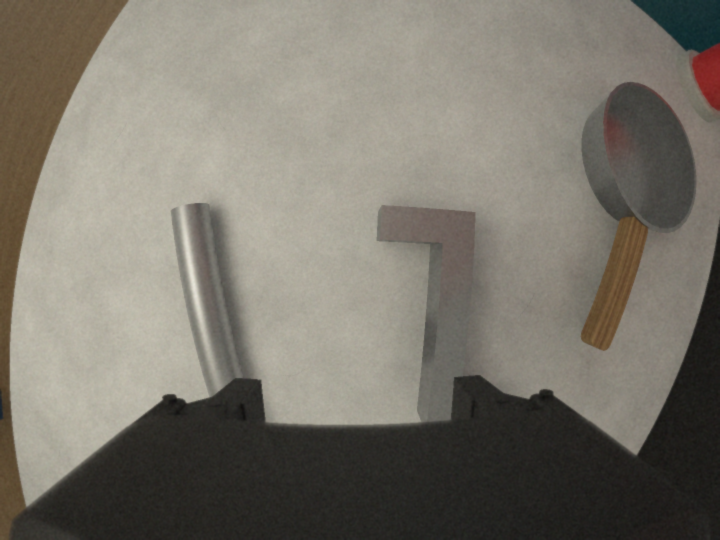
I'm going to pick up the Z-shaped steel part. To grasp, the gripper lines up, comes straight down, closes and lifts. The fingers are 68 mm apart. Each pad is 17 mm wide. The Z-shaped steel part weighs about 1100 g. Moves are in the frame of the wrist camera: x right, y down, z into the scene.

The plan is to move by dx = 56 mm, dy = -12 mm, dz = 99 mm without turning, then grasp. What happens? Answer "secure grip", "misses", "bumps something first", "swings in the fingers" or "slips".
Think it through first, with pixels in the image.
Open fingertips: (393, 326) and (493, 322)
Their height above the table: 17 mm
Way in: clear.
The fingers overlap it by 17 mm from their tips.
Width at the pads: 20 mm
Once gripped, the pads press on it head-on.
Weight: about 1100 g
Center of mass: (445, 323), 1 mm horizontally from the middle of where it's gripped
The pads can hold that.
Answer: secure grip

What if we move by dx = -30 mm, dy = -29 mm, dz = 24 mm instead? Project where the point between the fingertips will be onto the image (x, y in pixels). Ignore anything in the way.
(284, 312)

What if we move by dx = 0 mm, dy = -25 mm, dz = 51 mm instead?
(358, 314)

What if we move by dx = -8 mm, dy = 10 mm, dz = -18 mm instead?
(331, 451)

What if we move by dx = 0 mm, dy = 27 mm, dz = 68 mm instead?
(358, 400)
